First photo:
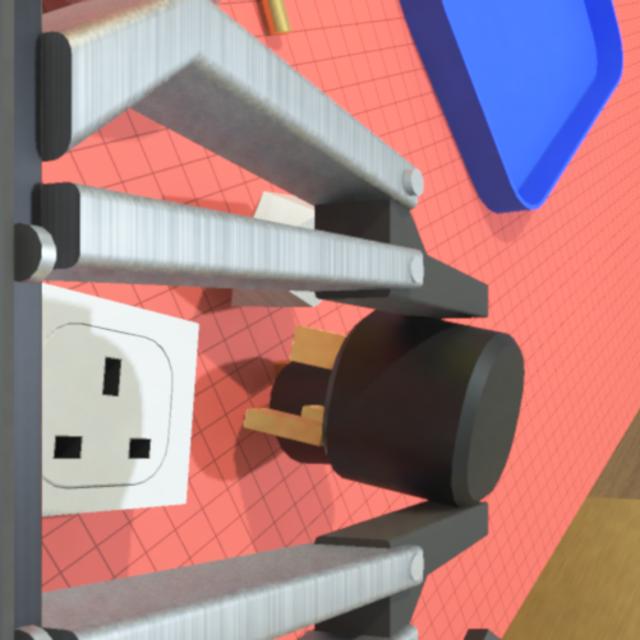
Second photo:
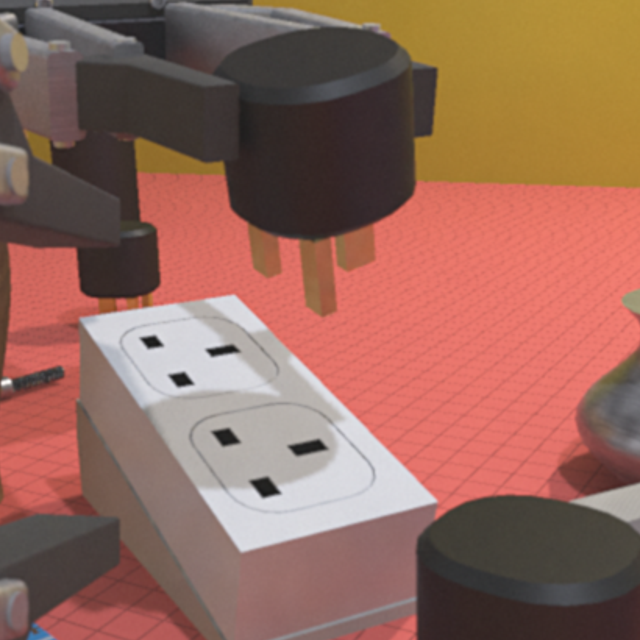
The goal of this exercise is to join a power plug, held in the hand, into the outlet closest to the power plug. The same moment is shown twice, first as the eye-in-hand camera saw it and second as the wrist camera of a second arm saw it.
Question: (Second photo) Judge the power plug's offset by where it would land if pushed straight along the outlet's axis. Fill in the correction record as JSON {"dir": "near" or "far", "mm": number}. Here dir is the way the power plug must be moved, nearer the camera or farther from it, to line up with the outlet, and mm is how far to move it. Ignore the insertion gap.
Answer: {"dir": "near", "mm": 4}

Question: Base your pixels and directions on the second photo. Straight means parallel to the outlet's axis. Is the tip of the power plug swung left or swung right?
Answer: It's swung right.

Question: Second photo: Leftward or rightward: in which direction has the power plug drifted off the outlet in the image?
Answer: Rightward

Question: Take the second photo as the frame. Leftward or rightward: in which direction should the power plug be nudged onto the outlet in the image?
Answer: Leftward

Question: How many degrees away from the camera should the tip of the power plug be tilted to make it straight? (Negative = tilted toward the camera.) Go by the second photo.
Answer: -6°

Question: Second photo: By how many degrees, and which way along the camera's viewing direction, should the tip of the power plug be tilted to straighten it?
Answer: 6° toward the camera

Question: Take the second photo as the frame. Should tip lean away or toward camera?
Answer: toward

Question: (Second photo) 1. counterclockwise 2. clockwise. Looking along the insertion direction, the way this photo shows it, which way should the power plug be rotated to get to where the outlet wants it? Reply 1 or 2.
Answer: 2

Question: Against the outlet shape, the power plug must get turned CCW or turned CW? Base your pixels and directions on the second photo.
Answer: CW

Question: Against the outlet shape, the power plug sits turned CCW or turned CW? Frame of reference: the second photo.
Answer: CCW
